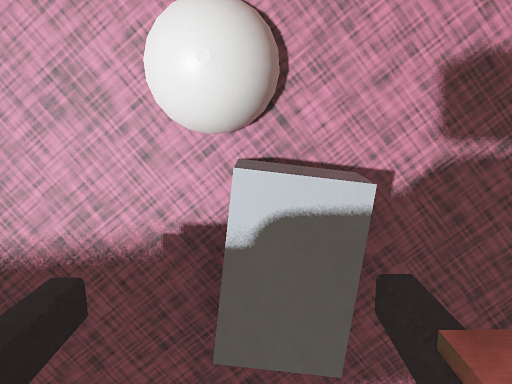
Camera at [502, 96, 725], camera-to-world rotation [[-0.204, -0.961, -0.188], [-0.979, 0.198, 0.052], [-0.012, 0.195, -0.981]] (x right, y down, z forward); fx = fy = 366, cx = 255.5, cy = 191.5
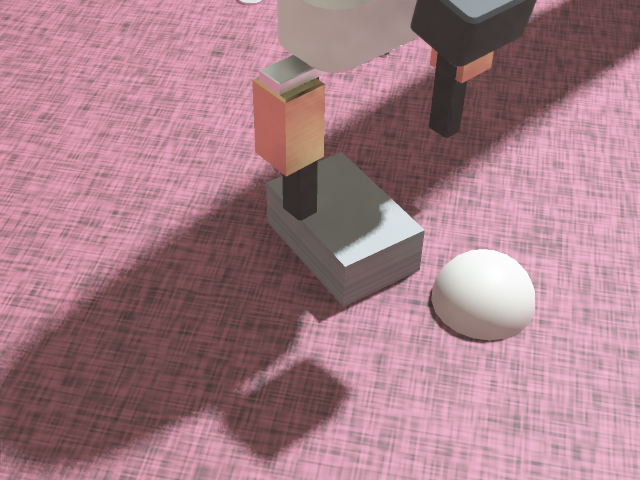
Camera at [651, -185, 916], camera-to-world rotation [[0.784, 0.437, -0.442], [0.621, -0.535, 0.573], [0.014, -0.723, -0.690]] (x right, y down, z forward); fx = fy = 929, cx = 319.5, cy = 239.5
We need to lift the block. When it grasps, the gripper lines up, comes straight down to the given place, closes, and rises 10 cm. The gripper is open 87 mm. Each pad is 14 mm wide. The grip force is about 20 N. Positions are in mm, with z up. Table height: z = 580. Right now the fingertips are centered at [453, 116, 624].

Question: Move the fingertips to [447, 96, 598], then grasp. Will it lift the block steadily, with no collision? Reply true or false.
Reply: true

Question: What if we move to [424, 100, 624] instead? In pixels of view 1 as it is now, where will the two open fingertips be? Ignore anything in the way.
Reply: [161, 371] and [440, 369]
